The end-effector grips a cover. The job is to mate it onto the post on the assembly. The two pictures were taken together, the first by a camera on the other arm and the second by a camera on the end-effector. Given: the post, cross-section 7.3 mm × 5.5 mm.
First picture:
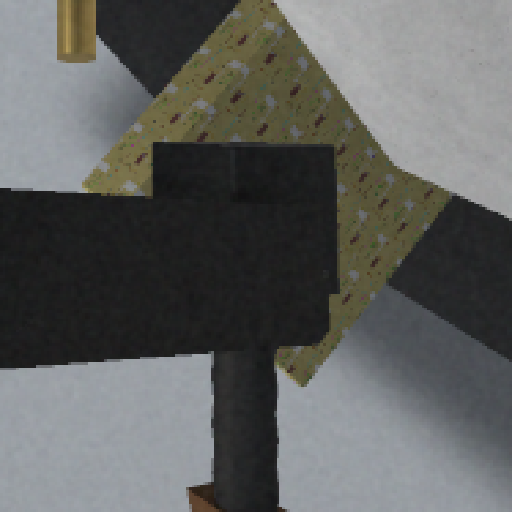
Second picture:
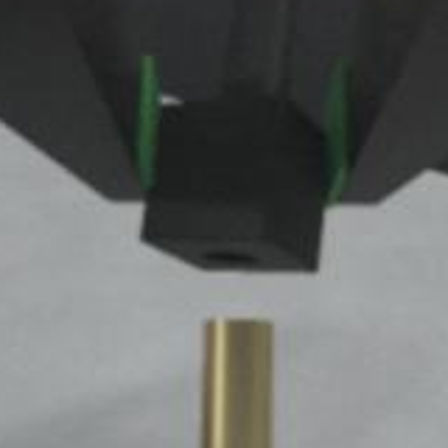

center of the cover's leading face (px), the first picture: [240, 143]
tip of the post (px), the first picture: [76, 58]
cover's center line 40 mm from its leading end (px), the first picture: [244, 450]
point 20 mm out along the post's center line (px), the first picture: [76, 202]
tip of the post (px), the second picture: [238, 323]
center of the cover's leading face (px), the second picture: [230, 257]
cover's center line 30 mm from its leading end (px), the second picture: [258, 50]
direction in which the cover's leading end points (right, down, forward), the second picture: [-0.13, 0.97, -0.19]
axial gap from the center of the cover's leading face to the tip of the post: 12.1 mm
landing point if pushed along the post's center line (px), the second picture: [229, 348]
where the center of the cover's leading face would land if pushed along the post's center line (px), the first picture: [236, 56]
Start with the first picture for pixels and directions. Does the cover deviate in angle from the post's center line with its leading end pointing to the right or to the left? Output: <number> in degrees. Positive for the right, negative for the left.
1
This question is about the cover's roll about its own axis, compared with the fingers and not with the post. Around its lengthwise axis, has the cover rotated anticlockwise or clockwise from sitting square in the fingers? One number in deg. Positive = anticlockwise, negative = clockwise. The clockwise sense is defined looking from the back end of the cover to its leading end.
-28
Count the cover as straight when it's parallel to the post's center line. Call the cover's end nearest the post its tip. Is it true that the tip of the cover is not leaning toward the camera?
No
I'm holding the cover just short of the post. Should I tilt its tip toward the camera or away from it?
Away from the camera.
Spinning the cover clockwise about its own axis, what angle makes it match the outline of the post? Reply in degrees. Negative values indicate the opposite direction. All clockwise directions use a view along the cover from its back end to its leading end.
-28
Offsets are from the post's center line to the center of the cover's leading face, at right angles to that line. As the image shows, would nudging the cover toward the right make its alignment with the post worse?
Yes
